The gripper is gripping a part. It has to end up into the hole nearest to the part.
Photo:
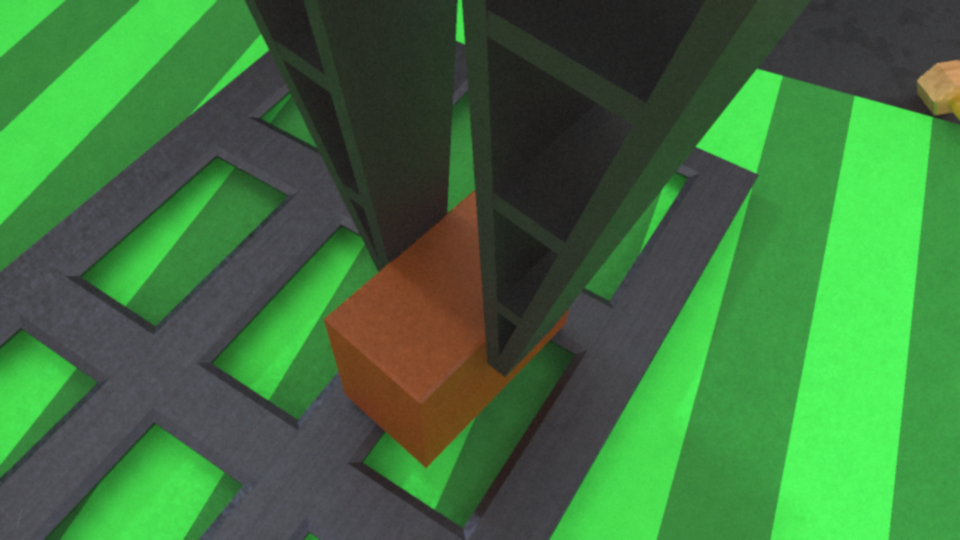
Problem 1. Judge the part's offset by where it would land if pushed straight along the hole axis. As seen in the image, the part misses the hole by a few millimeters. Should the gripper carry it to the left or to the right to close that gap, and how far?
To the right, 3 mm
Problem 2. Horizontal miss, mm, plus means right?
-3 mm
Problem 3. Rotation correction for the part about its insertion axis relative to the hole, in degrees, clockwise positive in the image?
-9
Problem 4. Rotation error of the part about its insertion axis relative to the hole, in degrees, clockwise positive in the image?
+9
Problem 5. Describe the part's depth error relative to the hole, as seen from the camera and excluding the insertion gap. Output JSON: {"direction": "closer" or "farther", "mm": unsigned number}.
{"direction": "farther", "mm": 9}
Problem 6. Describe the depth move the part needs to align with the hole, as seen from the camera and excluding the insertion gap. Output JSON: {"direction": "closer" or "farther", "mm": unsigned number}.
{"direction": "closer", "mm": 9}
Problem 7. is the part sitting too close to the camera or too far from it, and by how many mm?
too far from the camera, 9 mm
